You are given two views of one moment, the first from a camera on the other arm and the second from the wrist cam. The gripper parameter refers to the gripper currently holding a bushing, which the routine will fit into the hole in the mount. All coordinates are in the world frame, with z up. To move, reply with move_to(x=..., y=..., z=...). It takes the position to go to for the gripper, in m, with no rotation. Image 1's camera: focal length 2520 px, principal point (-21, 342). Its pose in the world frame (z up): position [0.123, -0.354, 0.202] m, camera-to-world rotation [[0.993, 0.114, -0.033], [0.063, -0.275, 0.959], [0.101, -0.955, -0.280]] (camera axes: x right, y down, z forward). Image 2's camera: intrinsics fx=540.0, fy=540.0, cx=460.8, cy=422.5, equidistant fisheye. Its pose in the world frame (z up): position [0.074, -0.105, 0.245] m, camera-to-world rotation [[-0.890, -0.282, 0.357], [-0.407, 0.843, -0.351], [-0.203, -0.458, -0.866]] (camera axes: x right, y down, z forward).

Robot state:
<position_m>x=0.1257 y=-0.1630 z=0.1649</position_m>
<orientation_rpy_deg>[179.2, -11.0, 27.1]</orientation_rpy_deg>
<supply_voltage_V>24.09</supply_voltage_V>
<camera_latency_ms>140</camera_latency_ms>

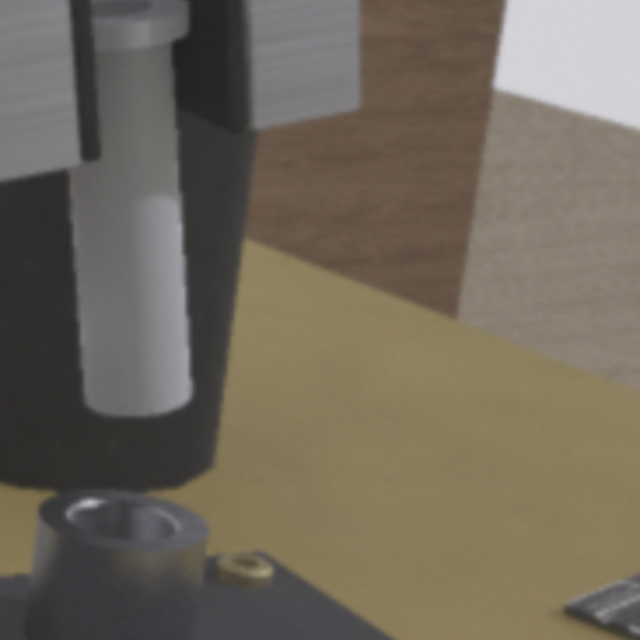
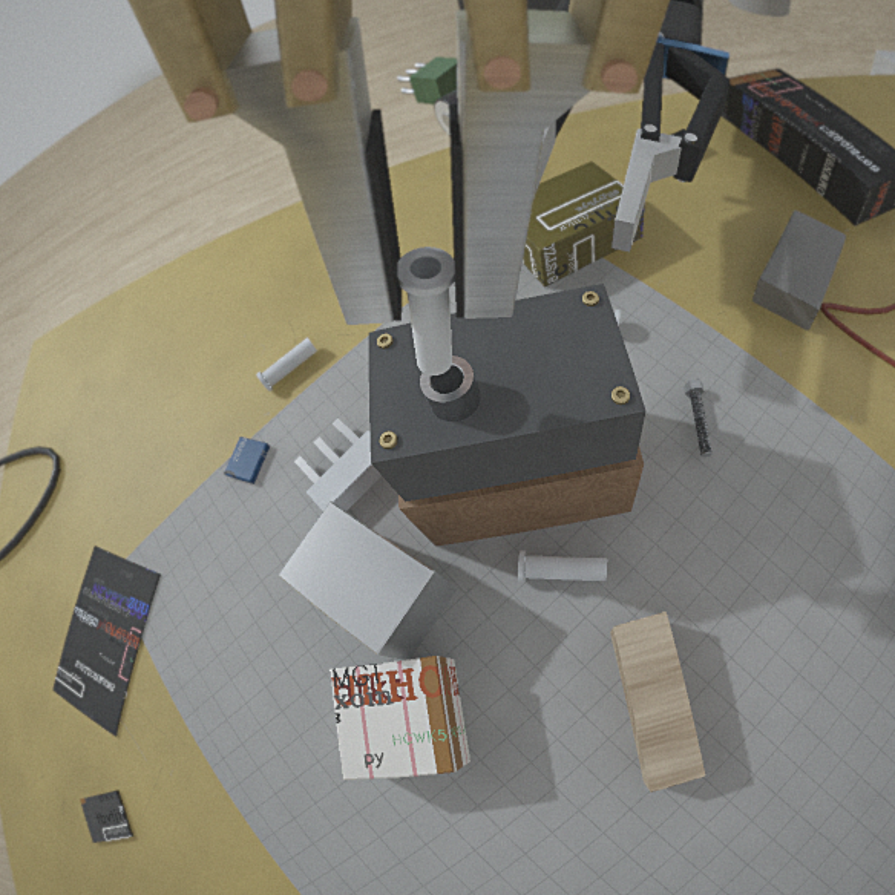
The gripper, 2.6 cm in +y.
move_to(x=0.1257, y=-0.1370, z=0.1649)
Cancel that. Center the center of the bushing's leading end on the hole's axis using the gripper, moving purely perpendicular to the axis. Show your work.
Now at x=0.1257 y=-0.1630 z=0.1649
Move by x=0.0000 y=-0.0013 z=0.0000
x: 0.1257 + 0.0000 = 0.1257
y: -0.1630 - 0.0013 = -0.1643
z: 0.1649 + 0.0000 = 0.1649
Answer: move_to(x=0.1257, y=-0.1643, z=0.1649)
